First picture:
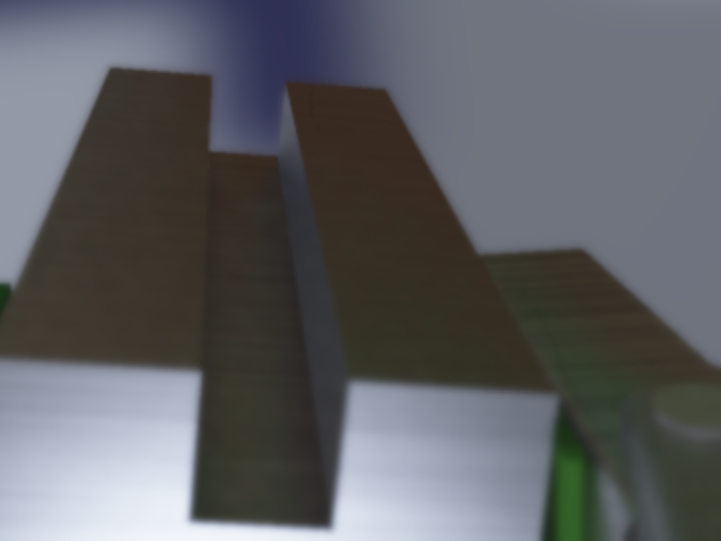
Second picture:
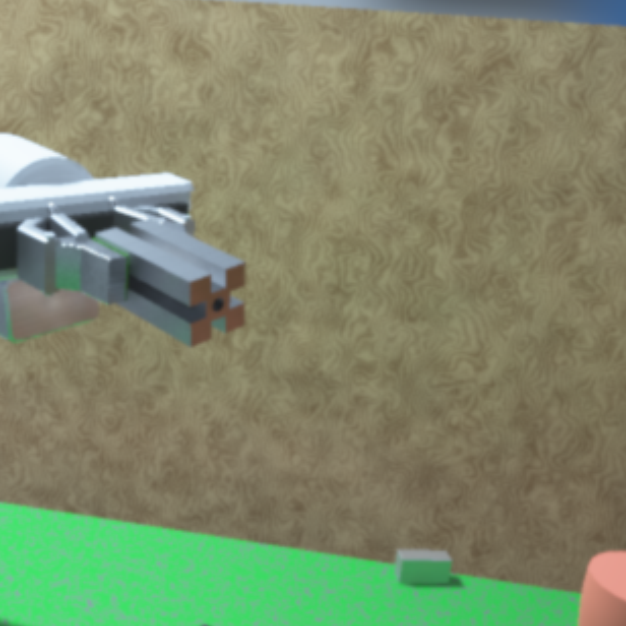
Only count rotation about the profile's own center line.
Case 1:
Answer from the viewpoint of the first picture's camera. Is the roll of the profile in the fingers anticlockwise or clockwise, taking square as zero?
Clockwise

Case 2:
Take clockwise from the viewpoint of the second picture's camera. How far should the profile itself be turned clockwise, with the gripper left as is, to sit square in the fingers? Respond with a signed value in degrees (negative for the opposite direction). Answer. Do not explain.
+7
